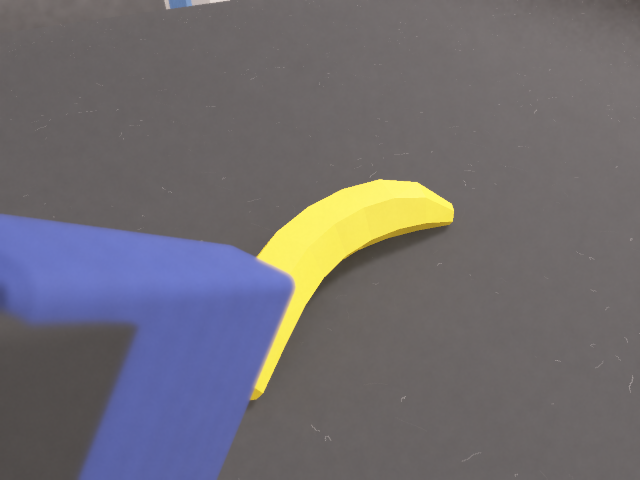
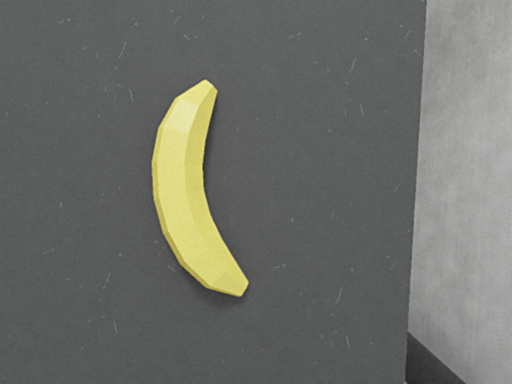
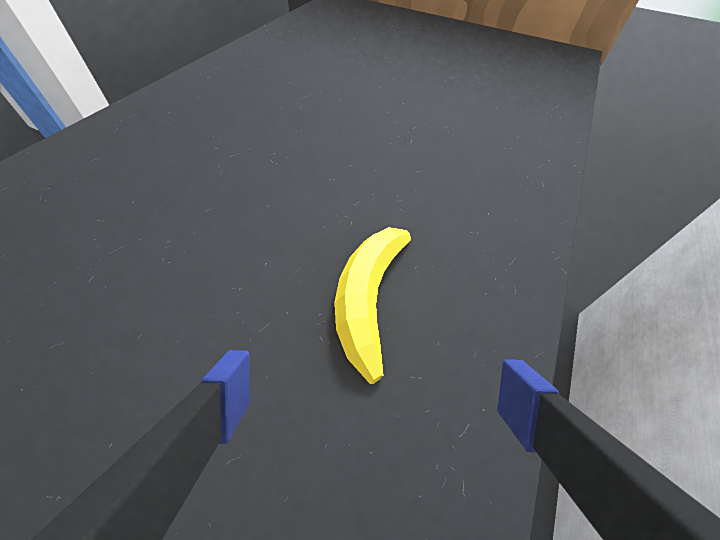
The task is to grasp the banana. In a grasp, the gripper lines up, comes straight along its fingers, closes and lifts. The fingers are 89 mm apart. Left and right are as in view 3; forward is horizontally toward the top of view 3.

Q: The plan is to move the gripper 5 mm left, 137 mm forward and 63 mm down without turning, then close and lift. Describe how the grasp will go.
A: The fingers miss it, and close on air.
